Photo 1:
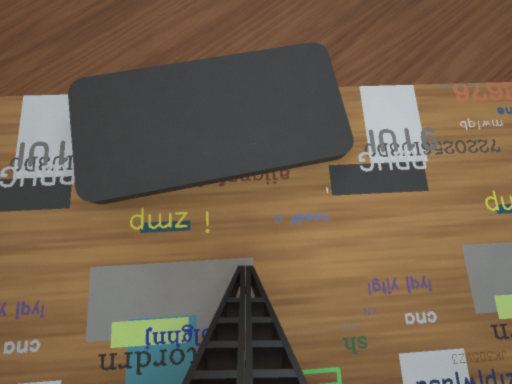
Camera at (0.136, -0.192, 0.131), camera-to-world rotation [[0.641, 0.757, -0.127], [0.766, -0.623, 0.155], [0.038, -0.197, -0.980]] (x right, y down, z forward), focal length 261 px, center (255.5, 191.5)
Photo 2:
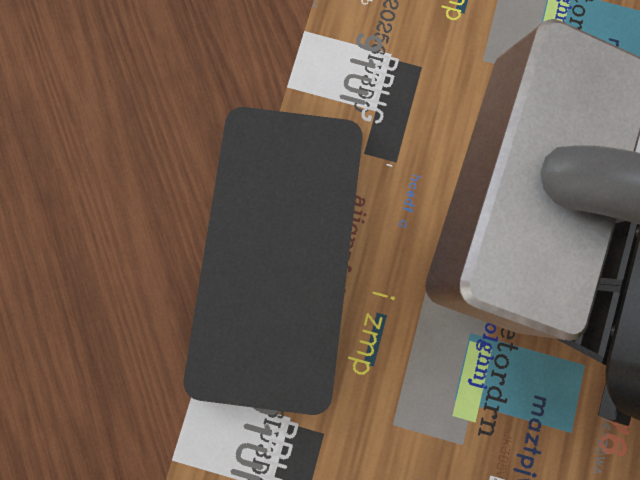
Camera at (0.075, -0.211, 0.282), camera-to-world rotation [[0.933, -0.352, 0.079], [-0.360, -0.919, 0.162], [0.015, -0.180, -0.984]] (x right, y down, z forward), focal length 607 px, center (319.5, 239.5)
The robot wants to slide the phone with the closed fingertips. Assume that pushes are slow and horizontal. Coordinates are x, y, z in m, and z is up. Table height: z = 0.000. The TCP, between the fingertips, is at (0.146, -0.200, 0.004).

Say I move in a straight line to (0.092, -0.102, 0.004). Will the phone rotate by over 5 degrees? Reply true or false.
true

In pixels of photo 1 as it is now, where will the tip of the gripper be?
(320, 74)

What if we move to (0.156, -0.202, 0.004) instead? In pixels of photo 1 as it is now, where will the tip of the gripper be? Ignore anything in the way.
(256, 292)

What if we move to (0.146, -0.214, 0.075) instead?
(185, 362)
